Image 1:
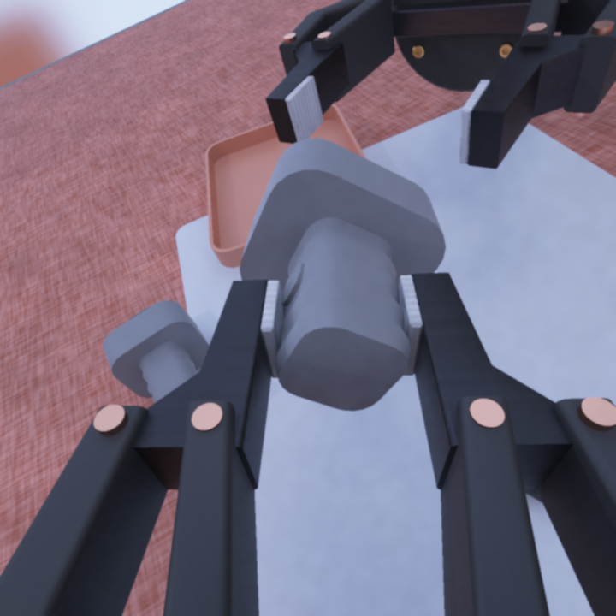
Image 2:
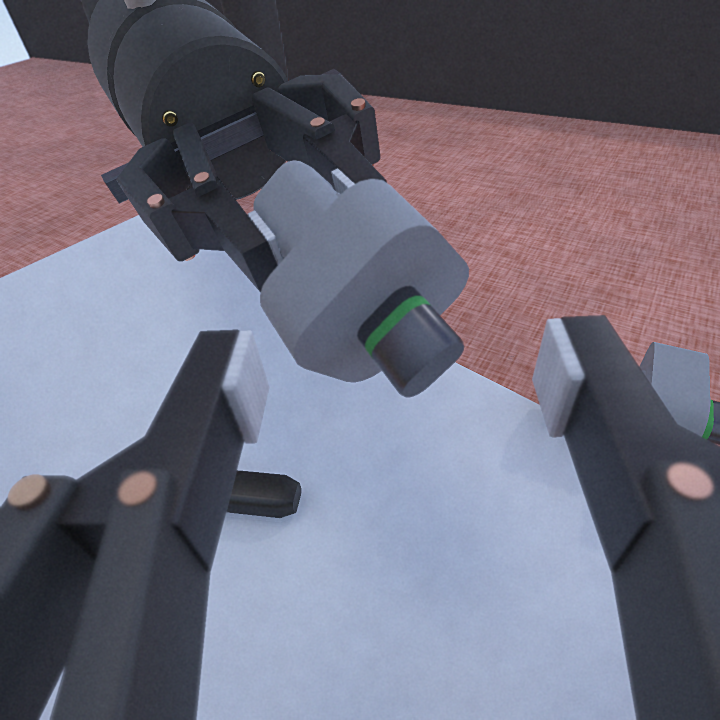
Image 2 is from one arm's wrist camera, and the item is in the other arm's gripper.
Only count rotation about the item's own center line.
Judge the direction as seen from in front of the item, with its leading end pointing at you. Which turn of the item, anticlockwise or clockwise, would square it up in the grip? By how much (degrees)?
clockwise, 29°

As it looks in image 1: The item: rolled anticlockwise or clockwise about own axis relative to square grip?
clockwise

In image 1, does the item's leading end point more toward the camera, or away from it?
away

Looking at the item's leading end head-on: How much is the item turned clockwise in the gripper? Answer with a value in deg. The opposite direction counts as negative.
-29

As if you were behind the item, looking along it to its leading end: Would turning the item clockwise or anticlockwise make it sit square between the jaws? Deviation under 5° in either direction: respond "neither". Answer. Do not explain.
anticlockwise
